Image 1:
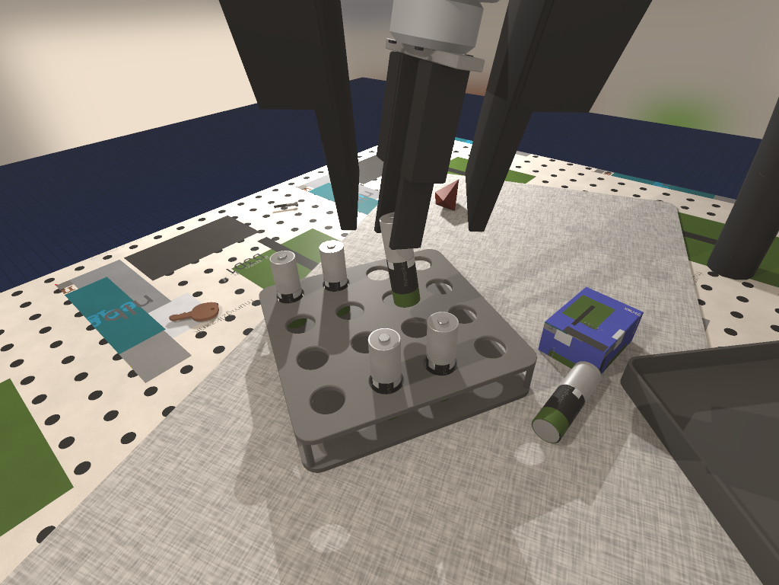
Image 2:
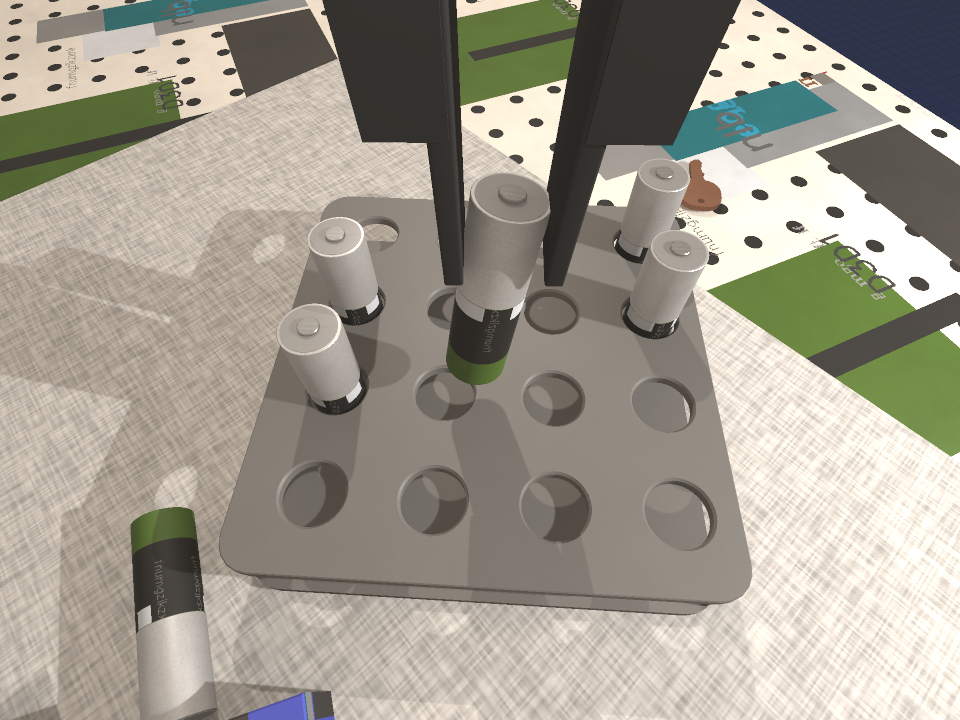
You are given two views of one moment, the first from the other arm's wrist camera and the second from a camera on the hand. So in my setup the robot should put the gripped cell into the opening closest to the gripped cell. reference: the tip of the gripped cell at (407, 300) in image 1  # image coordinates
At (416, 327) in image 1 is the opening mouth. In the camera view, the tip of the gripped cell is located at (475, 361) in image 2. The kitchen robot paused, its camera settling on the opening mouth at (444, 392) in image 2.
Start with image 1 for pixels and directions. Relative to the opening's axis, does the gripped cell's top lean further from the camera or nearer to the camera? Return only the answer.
further
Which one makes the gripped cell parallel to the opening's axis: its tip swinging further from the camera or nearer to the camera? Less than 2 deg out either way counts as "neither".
further
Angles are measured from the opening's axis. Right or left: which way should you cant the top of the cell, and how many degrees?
Right, 8 degrees
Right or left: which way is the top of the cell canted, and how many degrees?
Left, 8 degrees
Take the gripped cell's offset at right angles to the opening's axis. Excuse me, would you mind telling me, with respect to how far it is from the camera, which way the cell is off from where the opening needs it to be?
Too far from the camera
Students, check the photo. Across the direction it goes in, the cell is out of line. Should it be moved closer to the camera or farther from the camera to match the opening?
Closer
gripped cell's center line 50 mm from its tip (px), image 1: (397, 242)
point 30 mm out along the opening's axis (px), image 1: (416, 297)
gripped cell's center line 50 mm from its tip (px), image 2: (498, 256)
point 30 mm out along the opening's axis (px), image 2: (439, 349)
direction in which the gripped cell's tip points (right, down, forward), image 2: [-0.14, 0.59, 0.79]
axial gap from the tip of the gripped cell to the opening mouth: 19.4 mm
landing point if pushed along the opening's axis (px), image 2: (475, 387)
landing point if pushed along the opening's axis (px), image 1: (407, 319)
